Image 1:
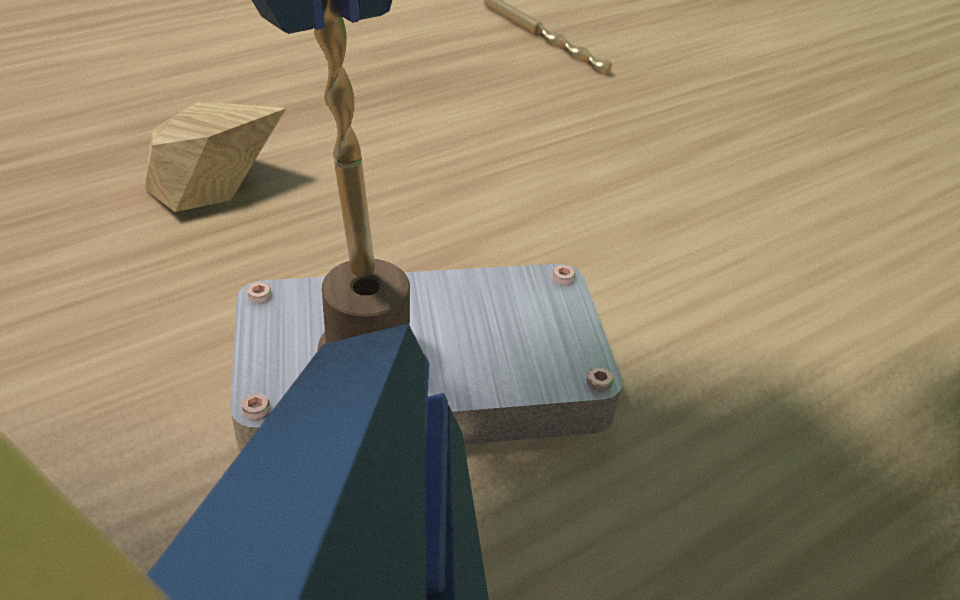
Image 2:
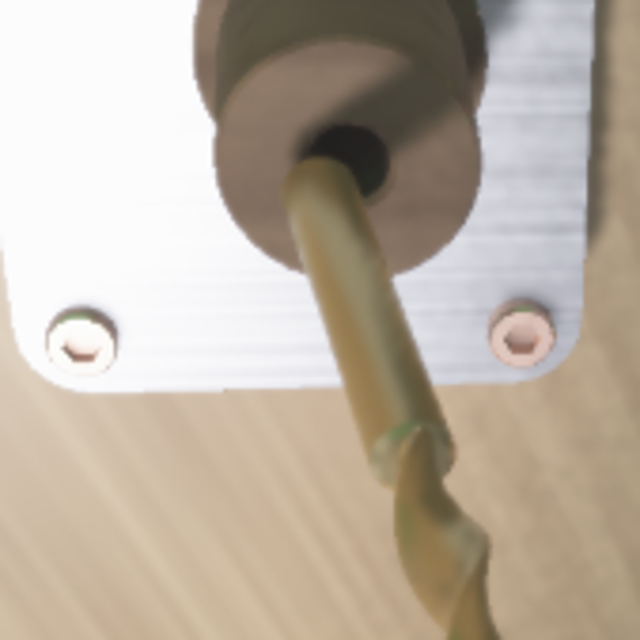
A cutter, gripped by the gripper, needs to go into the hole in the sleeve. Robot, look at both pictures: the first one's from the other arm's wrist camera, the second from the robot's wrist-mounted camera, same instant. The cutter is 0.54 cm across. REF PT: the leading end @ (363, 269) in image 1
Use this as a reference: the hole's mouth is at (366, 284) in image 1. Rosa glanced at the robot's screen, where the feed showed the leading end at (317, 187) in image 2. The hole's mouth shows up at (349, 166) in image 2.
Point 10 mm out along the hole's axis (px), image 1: (364, 249)
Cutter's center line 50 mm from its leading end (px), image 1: (337, 85)
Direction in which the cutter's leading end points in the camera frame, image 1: [-0.01, 0.63, 0.78]
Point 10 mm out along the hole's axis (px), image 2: (354, 229)
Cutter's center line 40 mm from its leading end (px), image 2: (440, 533)
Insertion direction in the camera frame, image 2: [-0.18, -0.61, 0.78]
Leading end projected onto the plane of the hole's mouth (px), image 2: (316, 172)
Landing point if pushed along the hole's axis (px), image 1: (363, 278)

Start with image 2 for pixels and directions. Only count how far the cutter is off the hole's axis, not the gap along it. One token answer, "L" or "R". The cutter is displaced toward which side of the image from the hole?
L

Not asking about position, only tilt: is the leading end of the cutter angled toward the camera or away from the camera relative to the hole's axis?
Toward

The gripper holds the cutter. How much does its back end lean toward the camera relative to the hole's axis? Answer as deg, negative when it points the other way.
-4

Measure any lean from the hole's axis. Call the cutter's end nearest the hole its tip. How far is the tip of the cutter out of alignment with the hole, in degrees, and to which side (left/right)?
9 degrees, left

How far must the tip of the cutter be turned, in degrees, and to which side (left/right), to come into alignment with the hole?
9 degrees, right

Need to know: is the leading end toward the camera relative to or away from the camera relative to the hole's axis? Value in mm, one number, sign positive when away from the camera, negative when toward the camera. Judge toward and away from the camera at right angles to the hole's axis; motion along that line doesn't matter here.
+0.4

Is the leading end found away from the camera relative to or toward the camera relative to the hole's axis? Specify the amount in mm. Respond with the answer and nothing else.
Away, 0.4 mm

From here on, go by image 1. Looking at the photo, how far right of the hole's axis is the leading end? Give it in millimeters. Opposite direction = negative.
-0.5
